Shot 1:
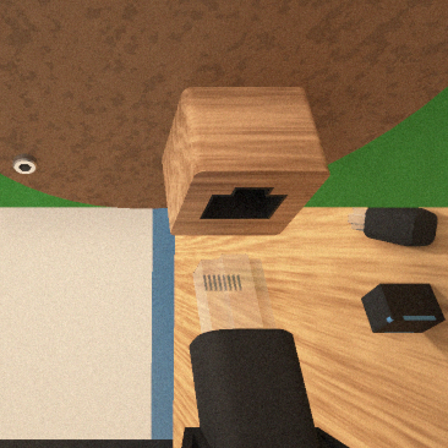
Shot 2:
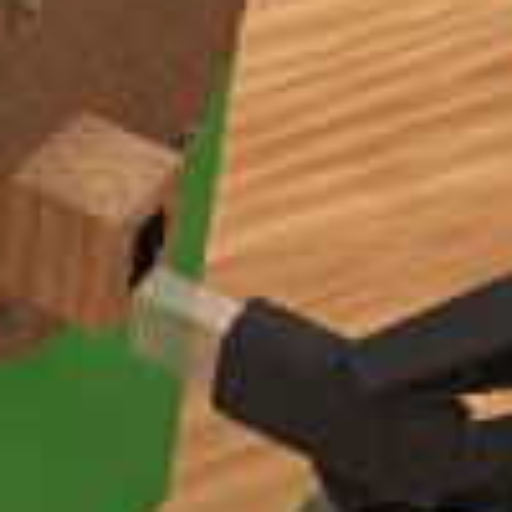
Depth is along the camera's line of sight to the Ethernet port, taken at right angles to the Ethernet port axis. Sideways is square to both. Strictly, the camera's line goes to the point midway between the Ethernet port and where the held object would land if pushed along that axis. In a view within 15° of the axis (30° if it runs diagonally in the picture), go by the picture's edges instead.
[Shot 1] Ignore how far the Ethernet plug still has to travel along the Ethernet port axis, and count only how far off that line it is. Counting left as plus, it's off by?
4.8 mm

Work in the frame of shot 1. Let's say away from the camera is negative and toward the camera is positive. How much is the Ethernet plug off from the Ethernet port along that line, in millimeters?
-10.7 mm
